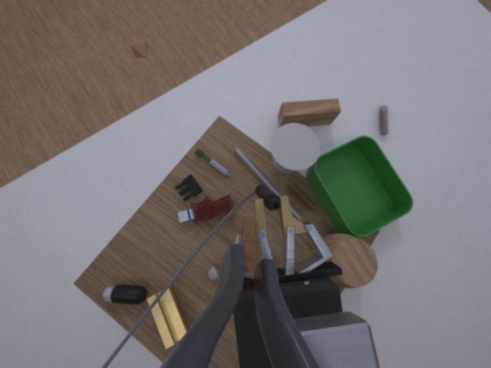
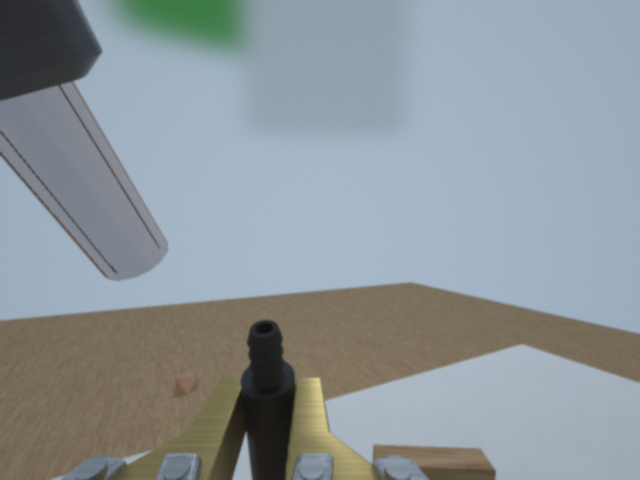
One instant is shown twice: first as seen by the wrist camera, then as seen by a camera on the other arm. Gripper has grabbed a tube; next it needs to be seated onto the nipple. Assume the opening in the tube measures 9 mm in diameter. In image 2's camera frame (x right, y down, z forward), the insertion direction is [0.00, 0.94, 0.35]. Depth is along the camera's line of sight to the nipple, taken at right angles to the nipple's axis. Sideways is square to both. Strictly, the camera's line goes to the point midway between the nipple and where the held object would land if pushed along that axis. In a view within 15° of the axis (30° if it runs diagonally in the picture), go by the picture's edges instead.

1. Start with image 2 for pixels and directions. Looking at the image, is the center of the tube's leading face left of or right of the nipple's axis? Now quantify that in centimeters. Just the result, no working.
2.3 cm left
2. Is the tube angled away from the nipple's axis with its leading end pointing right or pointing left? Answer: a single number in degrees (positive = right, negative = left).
+13
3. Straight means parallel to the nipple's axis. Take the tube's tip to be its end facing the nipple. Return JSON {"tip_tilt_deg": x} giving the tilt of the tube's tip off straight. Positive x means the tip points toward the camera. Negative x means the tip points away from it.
{"tip_tilt_deg": -18}
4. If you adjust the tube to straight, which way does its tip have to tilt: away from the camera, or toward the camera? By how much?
Toward the camera, 18 degrees
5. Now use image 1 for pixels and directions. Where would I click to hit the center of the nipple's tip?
[275, 205]
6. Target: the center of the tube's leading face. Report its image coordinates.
[248, 224]
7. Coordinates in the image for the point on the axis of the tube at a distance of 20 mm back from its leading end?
[248, 244]
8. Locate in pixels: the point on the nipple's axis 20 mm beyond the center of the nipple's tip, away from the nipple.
[281, 211]
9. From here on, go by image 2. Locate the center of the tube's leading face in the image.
[136, 257]
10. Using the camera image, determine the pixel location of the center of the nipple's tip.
[264, 328]
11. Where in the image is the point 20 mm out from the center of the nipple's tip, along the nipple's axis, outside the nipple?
[258, 250]
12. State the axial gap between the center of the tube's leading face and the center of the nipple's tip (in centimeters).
2.1
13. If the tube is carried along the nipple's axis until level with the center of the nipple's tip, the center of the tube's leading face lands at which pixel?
[156, 344]
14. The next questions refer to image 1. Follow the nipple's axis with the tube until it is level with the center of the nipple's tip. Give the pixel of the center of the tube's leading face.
[246, 216]
